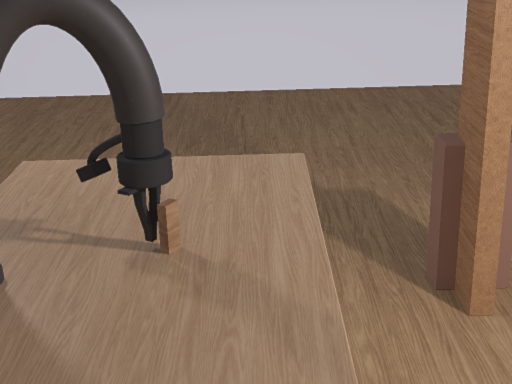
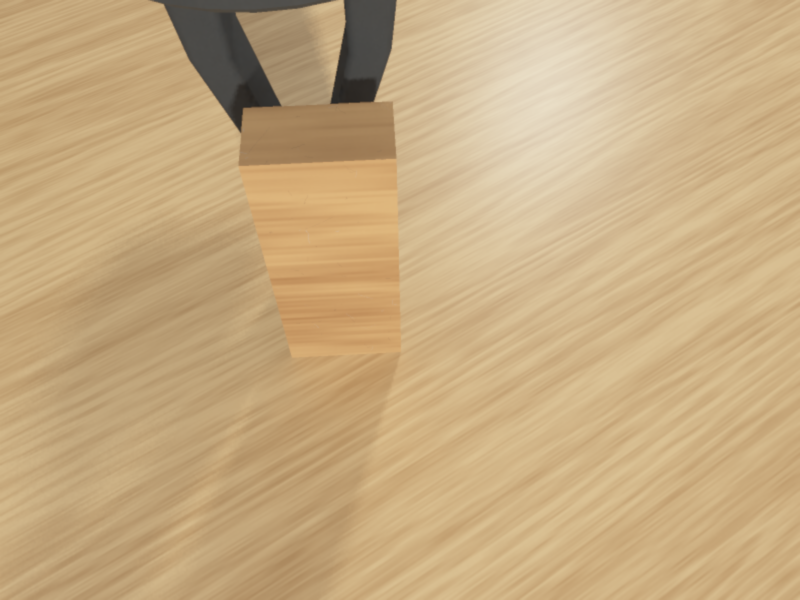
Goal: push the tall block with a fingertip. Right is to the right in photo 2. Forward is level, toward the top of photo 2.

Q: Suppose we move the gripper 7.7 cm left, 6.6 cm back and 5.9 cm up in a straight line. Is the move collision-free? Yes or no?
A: No
